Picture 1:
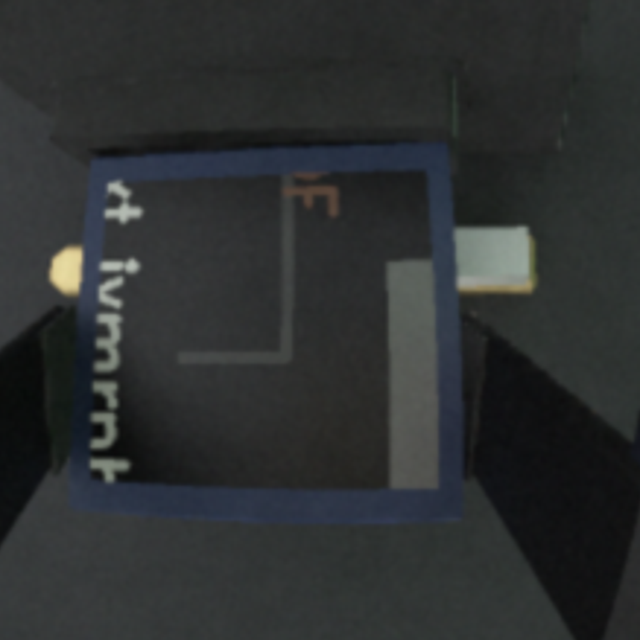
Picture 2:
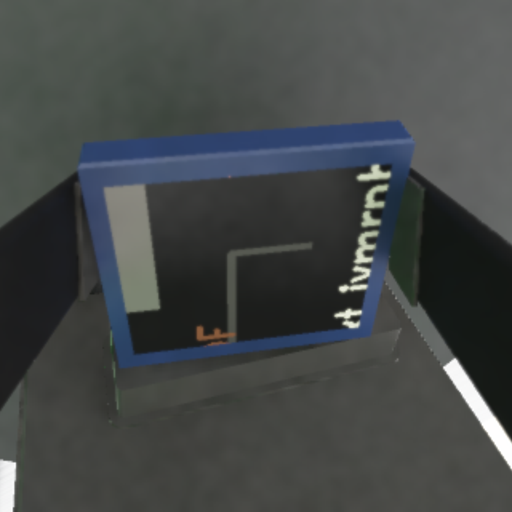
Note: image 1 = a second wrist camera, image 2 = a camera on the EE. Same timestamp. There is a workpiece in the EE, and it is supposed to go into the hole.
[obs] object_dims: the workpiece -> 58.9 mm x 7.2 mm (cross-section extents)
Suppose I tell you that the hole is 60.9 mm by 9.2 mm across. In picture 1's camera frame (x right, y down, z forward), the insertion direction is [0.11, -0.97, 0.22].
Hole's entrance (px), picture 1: (247, 154)
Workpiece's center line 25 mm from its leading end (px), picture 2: (248, 268)
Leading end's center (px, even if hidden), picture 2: (246, 339)
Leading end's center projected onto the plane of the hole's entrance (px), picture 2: (245, 348)
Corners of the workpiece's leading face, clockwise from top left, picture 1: (96, 158), (442, 141), (439, 156), (108, 171)
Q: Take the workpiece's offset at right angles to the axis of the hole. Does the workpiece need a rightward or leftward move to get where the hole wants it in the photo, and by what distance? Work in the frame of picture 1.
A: Leftward, 3 mm
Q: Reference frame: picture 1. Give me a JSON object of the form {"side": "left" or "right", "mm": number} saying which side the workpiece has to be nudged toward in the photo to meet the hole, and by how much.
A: {"side": "left", "mm": 3}
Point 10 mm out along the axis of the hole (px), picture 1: (241, 207)
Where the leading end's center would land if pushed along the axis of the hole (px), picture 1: (268, 138)
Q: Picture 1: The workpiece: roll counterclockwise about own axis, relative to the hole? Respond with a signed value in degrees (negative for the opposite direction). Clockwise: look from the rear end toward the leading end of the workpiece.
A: -9
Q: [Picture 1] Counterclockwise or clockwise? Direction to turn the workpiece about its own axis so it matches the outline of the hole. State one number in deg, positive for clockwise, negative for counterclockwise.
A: -9
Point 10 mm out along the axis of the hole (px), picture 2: (264, 293)
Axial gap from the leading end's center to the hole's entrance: 3 mm
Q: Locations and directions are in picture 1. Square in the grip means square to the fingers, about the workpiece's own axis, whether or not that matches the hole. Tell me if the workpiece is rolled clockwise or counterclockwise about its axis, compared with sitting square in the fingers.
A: Counterclockwise
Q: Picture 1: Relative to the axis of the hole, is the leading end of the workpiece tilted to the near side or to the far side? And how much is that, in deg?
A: 3 degrees to the far side
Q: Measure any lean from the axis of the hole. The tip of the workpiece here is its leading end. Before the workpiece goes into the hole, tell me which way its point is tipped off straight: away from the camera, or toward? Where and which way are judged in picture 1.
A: Away
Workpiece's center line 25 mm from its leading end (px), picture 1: (264, 303)
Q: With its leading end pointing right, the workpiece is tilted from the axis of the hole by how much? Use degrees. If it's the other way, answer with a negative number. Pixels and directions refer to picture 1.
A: -5
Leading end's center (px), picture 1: (266, 155)
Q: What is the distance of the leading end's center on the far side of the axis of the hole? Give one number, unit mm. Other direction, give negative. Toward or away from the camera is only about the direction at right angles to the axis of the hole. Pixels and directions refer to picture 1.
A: -8
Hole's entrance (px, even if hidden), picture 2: (259, 320)
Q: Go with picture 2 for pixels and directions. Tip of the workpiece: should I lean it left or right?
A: Left.
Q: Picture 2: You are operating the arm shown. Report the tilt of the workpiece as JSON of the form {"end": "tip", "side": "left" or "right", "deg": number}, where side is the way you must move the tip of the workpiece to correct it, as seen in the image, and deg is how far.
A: {"end": "tip", "side": "left", "deg": 5}
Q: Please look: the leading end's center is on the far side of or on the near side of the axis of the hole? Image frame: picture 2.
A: Near side
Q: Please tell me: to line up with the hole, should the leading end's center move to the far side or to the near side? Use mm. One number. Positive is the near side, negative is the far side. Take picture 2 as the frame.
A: -9
